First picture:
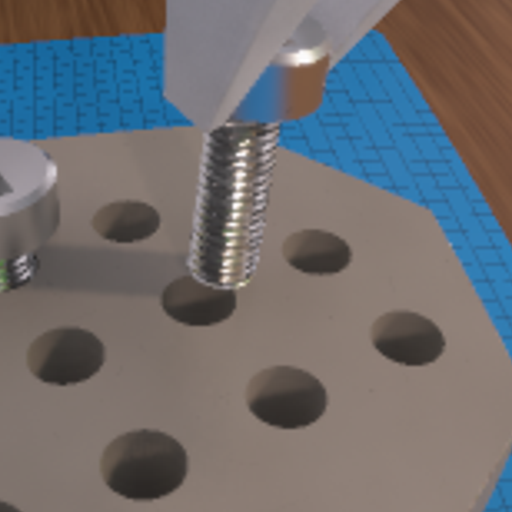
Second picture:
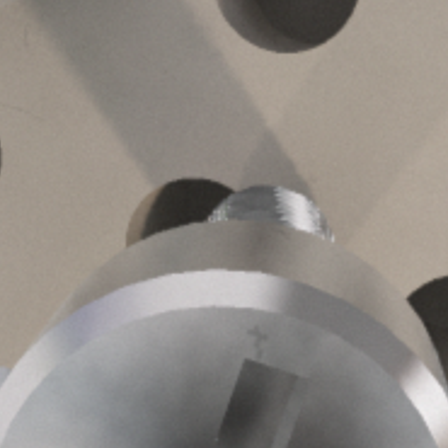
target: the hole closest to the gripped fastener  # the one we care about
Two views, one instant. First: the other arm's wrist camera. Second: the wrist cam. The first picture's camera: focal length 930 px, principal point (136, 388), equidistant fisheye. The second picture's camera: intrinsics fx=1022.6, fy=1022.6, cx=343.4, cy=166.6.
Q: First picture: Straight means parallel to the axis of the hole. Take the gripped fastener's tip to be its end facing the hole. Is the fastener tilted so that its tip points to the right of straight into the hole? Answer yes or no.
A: no
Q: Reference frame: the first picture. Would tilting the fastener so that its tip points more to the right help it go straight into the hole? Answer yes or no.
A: yes
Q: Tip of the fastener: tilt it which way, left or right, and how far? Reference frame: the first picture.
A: 5° to the right
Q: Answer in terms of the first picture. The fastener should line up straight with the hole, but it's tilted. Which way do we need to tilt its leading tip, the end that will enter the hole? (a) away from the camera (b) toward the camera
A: a
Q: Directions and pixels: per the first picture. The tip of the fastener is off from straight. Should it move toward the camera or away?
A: away
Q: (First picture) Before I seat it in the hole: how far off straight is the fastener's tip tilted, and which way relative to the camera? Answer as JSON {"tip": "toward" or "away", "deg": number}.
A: {"tip": "toward", "deg": 3}
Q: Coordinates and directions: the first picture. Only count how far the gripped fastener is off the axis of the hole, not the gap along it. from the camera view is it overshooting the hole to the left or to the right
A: to the right
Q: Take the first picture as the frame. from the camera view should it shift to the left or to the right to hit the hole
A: to the left
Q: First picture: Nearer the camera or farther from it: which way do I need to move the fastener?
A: Nearer the camera.
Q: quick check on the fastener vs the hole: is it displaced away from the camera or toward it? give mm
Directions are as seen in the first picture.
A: away from the camera, 7.8 mm
